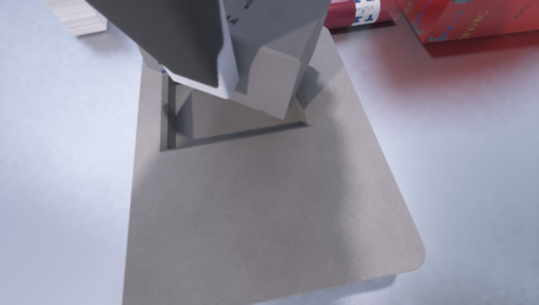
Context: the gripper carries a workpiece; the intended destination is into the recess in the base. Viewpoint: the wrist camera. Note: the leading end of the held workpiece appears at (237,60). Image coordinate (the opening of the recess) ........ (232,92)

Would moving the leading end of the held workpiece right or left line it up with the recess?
left
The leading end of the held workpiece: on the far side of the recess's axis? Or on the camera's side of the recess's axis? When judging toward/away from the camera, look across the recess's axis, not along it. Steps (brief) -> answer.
Bottom at (237,60), recess at (232,92)
Gap along the axis ≈ 11.2 mm
Pushed straight in, it lands at (241,80)
Its miss has a component of 9.5 px away from the camera
Scale that way ≈ 1.77 px/mm
Offset = 9.5 / 1.77 = 5.4 mm
Answer: far side
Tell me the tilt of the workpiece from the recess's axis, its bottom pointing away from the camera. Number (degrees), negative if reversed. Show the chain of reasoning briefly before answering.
Bottom at (237,60)
20 mm back along its center line: (237,9)
If it were straight, that would be at (227,10)
The difference has a component of 0.2 px away from the camera
At about 1.96 px/mm, that's 0.2 / 1.96 = 0.1 mm
Its tail end leans asin(0.1 / 20) = 0° that way
Answer: 0
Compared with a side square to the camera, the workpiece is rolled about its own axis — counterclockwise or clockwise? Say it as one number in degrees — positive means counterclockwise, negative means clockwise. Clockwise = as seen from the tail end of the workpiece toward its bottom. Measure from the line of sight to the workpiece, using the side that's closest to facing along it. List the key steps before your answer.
Across its bottom, its midline runs from (178,38) to (298,83)
Square to the camera, that would run from (168,56) to (300,64)
So it's rolled about 25° clockwise
Answer: -25
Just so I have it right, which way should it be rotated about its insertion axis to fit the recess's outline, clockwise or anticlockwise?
Anticlockwise
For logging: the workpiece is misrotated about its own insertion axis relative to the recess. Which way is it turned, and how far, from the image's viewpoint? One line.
clockwise 31 degrees
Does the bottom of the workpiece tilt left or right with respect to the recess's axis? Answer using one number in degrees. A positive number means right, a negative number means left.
-9
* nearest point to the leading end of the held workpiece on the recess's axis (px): (227,72)
